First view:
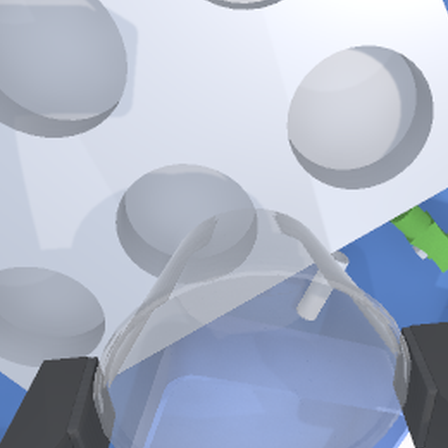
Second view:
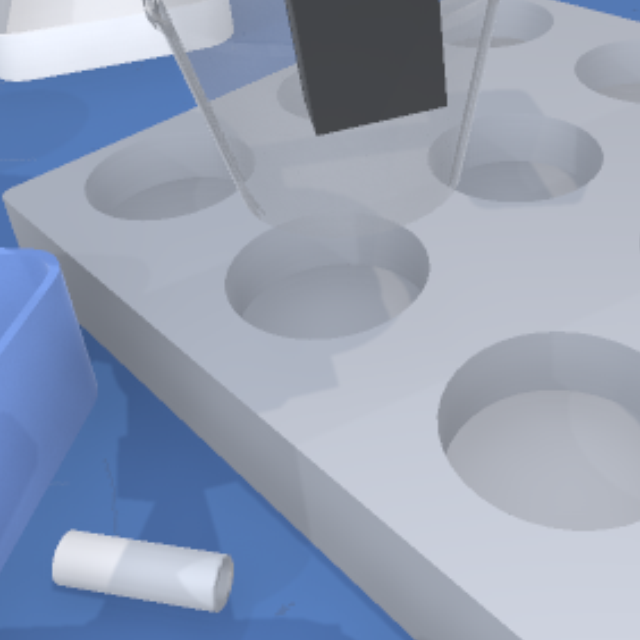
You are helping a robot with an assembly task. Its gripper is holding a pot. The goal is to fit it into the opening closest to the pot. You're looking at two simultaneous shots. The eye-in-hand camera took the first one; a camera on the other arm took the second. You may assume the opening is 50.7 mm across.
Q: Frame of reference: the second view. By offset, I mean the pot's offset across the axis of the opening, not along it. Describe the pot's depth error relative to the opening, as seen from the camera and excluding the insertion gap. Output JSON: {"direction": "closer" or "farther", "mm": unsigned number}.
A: {"direction": "closer", "mm": 20.5}

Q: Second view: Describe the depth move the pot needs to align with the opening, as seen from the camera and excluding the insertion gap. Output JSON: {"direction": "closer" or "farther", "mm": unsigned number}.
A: {"direction": "farther", "mm": 20.5}

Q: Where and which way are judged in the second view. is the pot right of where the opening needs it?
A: yes

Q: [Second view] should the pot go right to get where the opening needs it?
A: no

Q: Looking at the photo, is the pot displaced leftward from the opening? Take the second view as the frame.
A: No
